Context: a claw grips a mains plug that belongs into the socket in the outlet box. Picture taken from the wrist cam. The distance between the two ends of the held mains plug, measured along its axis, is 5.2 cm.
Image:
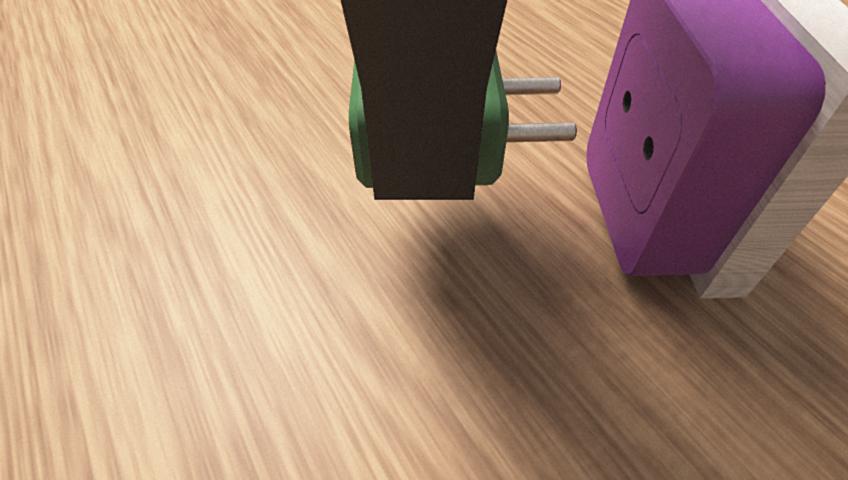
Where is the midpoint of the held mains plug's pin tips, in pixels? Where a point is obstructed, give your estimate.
(566, 107)
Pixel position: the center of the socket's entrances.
(637, 123)
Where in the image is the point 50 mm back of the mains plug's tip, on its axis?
(366, 111)
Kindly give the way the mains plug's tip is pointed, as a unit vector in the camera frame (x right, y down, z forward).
[1.00, -0.02, 0.01]
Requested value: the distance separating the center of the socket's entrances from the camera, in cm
14.6 cm
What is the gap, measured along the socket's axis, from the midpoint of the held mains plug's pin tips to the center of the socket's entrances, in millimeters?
18.6 mm
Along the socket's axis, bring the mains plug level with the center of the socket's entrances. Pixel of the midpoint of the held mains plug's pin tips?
(641, 105)
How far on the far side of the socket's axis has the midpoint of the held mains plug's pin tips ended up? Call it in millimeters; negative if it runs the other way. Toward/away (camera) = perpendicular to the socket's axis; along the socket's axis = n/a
-1.6
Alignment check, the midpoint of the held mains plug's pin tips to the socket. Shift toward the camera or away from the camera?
away
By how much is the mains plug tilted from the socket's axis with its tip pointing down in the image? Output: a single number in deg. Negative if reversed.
0.1
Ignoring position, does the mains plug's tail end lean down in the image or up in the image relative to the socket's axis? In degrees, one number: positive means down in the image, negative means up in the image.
-0.1
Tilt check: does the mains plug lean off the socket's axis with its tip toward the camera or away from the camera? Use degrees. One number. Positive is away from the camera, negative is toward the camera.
0.1
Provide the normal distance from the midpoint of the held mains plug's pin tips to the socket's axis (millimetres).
4.7 mm
